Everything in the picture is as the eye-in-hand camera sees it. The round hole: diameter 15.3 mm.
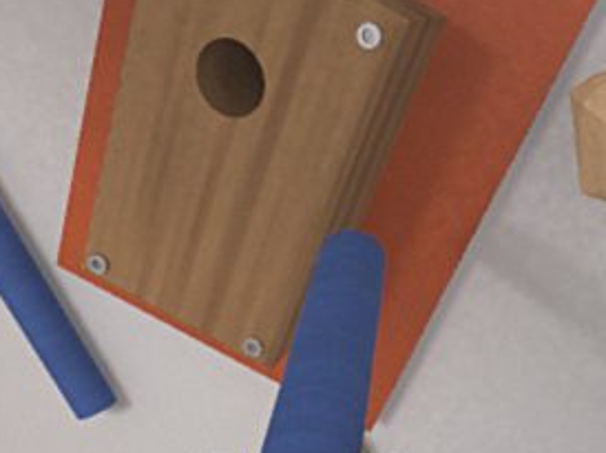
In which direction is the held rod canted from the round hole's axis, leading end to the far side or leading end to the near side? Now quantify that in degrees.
7 degrees to the far side

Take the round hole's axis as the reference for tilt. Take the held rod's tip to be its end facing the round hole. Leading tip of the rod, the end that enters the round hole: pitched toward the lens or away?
Away

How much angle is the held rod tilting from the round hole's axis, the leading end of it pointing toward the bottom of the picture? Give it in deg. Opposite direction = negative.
-14

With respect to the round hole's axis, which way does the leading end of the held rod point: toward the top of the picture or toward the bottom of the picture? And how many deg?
14 degrees up

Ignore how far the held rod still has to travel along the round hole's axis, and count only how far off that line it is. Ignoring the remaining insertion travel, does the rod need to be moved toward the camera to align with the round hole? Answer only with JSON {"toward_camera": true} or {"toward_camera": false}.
{"toward_camera": false}

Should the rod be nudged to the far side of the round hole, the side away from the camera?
Yes

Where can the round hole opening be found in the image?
(230, 78)

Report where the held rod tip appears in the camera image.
(352, 260)

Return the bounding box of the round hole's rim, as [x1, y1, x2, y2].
[195, 37, 265, 118]

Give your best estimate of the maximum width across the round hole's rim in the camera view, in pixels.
83

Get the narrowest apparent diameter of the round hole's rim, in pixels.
66

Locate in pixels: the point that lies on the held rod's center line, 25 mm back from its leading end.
(338, 327)

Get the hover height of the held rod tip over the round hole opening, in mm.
9.6

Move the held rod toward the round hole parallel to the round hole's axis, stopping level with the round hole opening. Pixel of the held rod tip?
(366, 246)

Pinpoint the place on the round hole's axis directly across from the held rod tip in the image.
(206, 83)
